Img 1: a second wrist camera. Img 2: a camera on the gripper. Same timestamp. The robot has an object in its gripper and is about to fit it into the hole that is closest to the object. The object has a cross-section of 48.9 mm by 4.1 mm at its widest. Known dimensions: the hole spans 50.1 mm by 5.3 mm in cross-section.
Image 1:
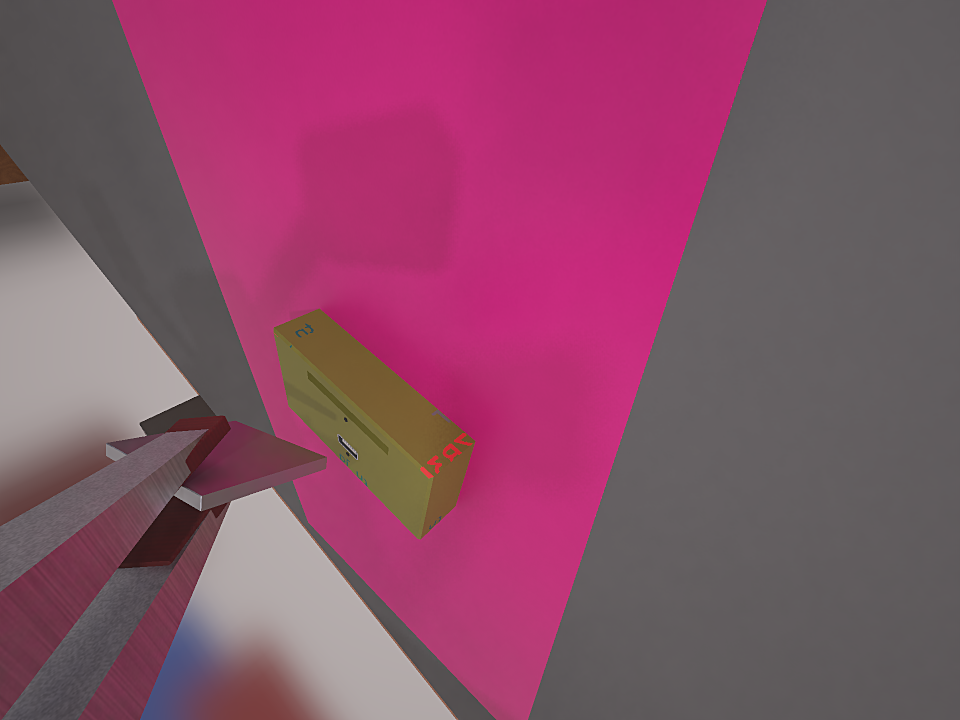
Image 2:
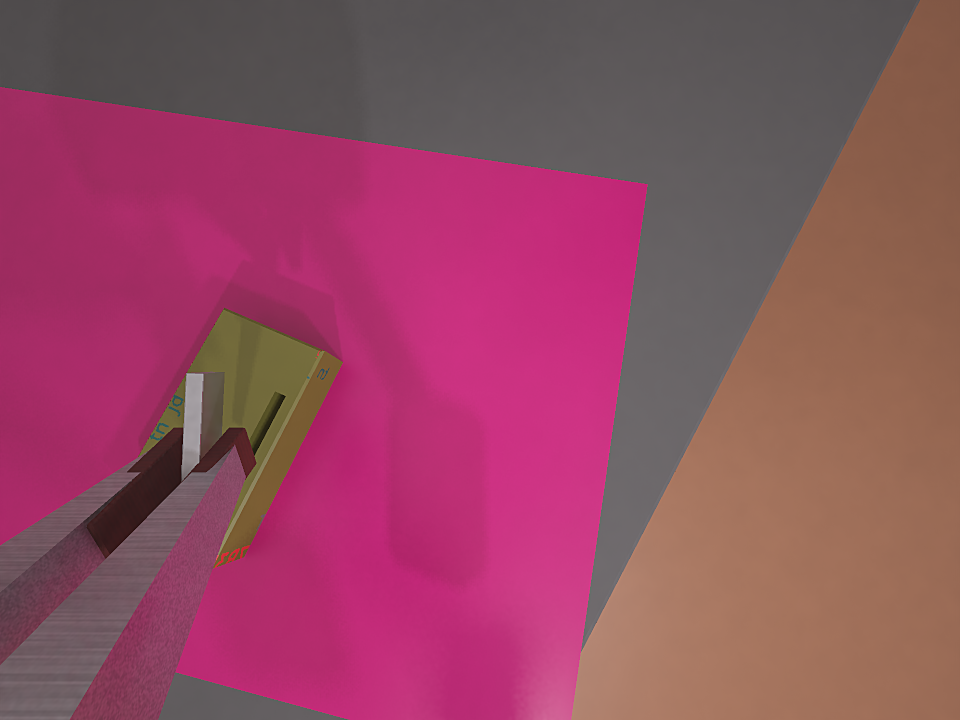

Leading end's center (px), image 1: (277, 442)
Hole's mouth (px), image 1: (345, 411)
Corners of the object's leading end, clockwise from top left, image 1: (235, 420), (327, 456), (326, 468), (235, 430)
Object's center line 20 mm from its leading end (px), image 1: (220, 456)
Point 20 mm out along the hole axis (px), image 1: (299, 439)
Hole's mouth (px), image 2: (251, 449)
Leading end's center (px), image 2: (214, 441)
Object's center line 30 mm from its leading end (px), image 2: (197, 457)
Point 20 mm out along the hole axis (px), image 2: (220, 447)
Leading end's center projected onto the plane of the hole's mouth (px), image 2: (256, 444)
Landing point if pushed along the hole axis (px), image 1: (341, 405)
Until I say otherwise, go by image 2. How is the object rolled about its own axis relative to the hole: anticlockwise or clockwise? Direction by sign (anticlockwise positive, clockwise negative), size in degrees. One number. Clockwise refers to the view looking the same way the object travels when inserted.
23
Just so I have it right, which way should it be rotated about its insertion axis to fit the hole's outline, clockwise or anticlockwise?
Clockwise
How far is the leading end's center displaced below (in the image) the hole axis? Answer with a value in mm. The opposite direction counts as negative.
-2.1
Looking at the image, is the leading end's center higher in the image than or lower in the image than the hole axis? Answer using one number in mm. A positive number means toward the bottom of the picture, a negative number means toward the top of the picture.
-2.1
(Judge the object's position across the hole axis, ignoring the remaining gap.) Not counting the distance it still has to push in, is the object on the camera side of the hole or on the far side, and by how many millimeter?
On the camera side, 2.0 mm.
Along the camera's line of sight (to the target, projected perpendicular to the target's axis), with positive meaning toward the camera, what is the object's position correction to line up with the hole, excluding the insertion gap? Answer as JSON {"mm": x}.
{"mm": -2.0}
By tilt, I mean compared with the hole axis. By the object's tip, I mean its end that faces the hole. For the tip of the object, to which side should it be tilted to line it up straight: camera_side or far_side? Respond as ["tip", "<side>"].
["tip", "camera_side"]
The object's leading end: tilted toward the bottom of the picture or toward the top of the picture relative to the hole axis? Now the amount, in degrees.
Up, 10 degrees
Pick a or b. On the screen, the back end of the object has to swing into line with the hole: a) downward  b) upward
b
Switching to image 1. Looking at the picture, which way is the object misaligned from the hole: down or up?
Up
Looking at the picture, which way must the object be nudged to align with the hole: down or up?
Down
